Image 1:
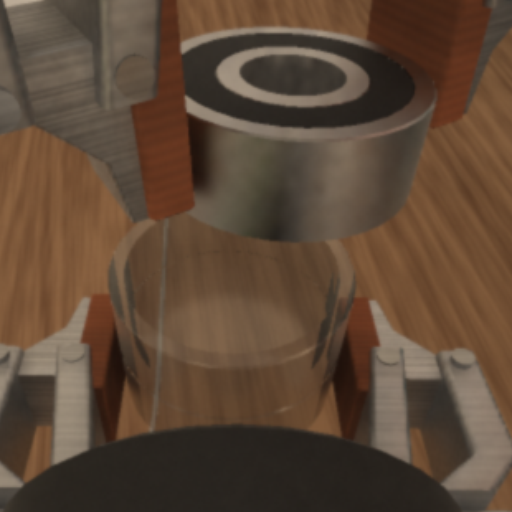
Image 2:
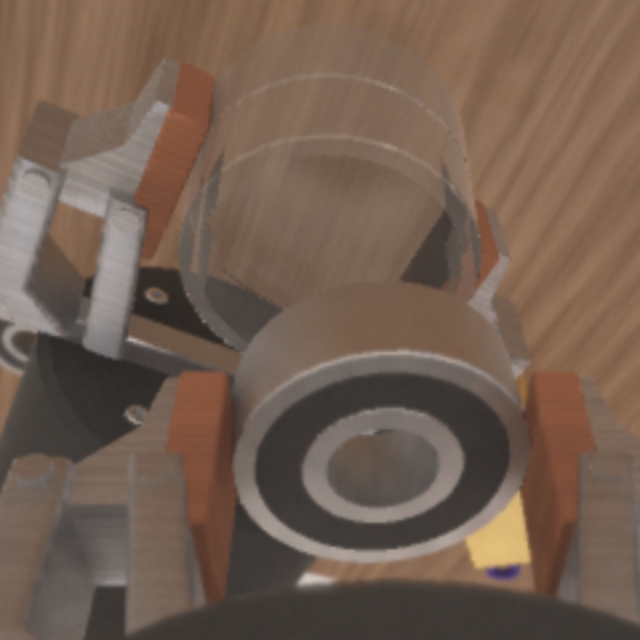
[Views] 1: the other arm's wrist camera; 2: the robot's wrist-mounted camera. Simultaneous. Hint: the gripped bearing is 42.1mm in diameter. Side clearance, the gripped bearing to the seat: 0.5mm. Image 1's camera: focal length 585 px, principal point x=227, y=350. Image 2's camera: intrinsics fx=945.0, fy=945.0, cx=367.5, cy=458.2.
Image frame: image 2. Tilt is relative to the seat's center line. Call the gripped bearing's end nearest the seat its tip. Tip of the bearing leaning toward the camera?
No
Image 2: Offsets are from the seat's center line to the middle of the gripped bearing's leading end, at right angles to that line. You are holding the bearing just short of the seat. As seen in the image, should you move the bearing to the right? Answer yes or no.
No
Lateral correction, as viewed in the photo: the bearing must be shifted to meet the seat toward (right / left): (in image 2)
Left
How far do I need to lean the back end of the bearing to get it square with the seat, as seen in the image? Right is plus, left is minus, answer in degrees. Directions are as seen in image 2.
-3.6°
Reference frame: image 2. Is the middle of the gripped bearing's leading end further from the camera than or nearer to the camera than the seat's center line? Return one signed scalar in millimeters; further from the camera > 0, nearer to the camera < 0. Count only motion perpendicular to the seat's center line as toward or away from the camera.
4.4
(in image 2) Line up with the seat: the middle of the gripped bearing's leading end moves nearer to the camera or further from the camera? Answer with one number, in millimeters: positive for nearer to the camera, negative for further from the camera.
4.4
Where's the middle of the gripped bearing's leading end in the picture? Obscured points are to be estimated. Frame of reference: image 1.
x=282, y=168
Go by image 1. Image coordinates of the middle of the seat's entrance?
x=232, y=269
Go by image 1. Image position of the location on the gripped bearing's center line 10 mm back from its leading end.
x=289, y=108
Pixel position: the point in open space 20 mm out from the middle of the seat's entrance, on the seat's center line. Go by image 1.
x=234, y=185
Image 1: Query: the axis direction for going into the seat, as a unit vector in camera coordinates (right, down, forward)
[-0.02, 0.62, 0.78]
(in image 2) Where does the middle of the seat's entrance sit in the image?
x=330, y=271
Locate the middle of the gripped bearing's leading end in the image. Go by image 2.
x=373, y=396
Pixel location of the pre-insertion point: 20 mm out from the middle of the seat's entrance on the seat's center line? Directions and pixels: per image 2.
x=329, y=357
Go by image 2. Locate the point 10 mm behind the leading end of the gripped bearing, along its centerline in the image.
x=379, y=443
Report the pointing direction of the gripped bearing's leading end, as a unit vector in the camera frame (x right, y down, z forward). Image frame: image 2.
[-0.08, -0.71, 0.70]
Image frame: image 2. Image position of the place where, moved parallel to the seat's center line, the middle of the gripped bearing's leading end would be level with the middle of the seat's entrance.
x=370, y=292
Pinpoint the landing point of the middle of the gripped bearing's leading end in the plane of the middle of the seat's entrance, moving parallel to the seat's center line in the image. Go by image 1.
x=271, y=272
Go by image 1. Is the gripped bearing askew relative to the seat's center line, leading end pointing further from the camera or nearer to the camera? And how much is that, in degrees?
5.9 deg nearer
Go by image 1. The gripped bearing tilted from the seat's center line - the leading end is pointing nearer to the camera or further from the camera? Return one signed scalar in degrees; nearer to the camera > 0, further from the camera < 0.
5.9
